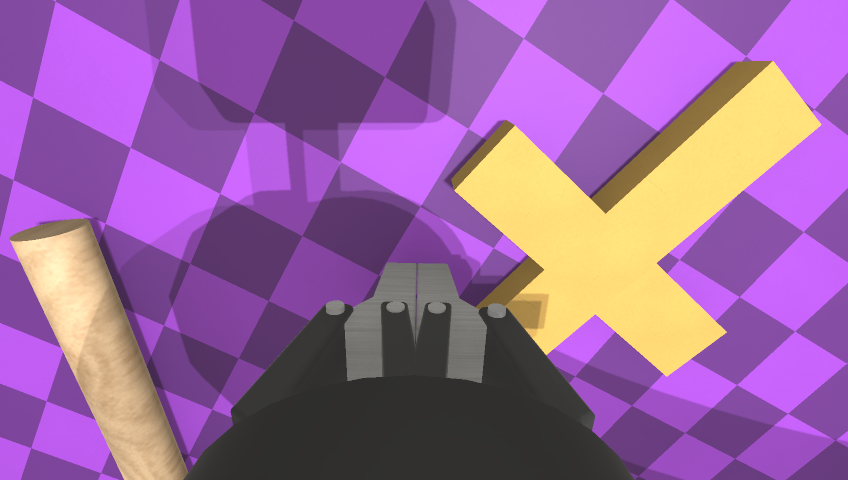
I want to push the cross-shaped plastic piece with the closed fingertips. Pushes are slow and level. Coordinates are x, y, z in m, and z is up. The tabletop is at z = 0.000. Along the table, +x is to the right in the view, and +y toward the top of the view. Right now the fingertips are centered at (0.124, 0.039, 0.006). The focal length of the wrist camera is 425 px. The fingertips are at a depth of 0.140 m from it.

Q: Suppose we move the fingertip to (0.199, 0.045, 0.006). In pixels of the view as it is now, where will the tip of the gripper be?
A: (647, 269)

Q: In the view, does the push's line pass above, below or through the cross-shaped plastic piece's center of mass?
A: Below it

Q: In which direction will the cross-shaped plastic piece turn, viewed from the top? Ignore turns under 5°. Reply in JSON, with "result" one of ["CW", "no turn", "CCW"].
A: {"result": "CCW"}
